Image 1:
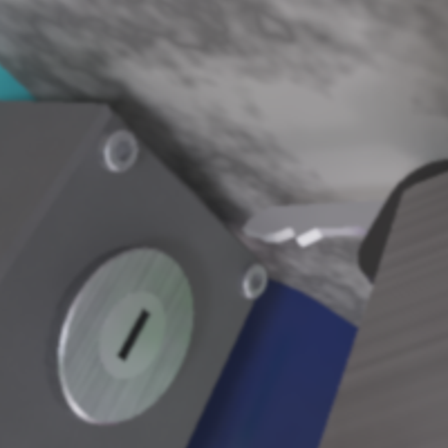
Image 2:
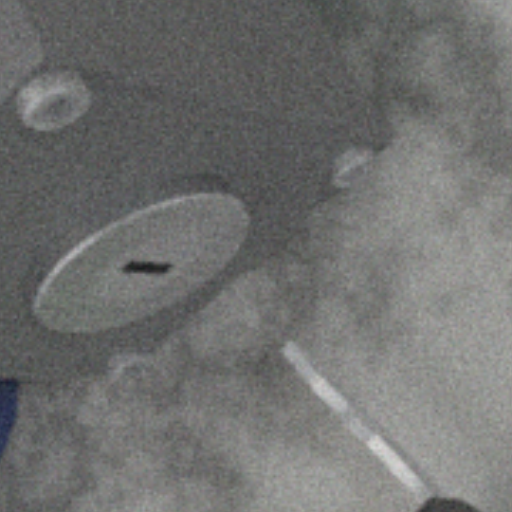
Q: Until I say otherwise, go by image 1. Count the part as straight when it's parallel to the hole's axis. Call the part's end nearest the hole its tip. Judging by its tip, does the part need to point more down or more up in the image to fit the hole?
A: up
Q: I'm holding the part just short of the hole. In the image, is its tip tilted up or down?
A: Down
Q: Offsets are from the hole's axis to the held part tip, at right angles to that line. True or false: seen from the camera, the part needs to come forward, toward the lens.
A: True
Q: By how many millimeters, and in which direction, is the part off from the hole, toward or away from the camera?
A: 9 mm away from the camera
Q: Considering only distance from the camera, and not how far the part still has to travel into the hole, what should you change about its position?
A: Move it closer to the camera
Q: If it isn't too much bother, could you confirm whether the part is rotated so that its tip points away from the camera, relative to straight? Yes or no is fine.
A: Yes
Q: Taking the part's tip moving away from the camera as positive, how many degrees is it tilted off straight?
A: 10.9°
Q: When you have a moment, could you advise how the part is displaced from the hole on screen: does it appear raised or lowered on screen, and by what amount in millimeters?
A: Raised, 20 mm
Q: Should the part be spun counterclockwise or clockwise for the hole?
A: Counterclockwise
